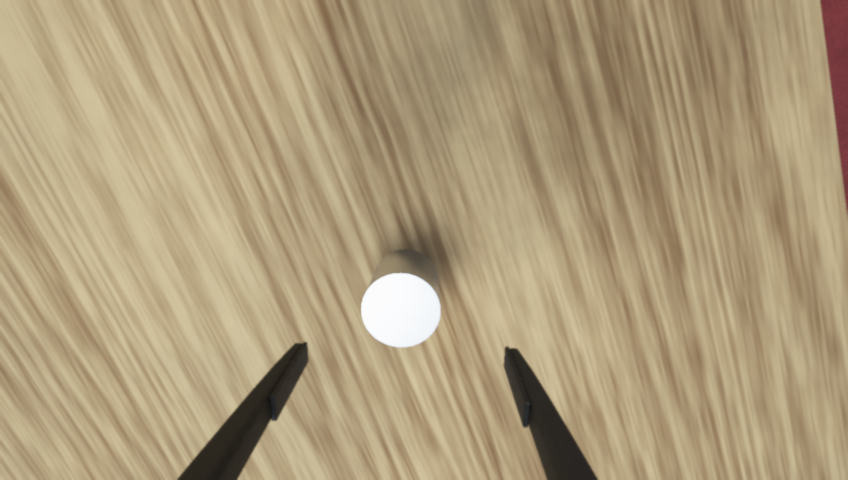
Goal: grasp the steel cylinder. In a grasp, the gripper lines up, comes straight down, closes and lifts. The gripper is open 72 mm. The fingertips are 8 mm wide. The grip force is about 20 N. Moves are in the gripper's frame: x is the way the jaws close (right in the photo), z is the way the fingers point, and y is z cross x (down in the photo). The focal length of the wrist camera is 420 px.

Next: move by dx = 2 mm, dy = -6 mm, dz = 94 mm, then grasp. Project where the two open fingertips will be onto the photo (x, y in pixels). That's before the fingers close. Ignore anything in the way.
(356, 262) and (480, 265)

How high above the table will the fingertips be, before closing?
20 mm

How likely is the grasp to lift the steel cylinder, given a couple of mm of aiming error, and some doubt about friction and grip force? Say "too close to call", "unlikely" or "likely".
unlikely

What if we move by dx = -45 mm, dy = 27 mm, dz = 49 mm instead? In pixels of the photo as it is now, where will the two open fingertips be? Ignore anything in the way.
(248, 350) and (392, 353)

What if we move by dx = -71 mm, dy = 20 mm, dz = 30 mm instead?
(171, 354) and (331, 358)
